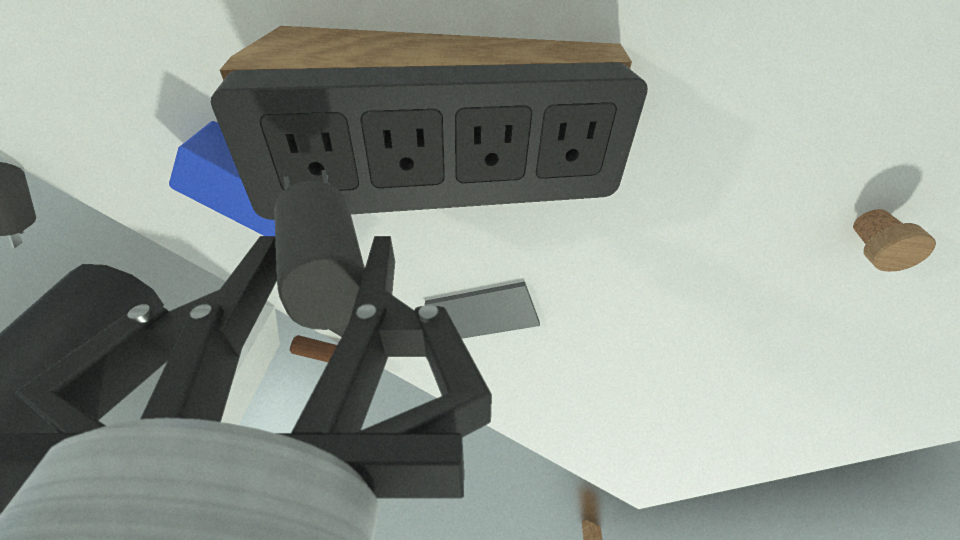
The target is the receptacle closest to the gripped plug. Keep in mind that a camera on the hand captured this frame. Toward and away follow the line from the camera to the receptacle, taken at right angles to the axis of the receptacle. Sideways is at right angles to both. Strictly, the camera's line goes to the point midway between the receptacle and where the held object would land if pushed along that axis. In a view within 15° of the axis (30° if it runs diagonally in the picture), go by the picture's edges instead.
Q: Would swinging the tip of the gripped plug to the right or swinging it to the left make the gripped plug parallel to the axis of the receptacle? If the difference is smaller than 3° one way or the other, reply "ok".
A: right
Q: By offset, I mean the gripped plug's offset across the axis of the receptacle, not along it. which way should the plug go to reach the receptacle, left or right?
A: left
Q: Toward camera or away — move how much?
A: 5.2 mm toward the camera.
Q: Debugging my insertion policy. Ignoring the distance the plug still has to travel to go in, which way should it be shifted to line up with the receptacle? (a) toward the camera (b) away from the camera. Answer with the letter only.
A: a
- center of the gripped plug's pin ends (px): (311, 192)
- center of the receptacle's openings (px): (312, 155)
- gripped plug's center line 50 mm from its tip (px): (325, 284)
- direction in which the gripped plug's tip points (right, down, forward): [-0.35, -0.65, 0.67]
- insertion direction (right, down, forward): [-0.16, -0.68, 0.72]
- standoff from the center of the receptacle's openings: 17.6 mm
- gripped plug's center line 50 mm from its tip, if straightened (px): (289, 289)
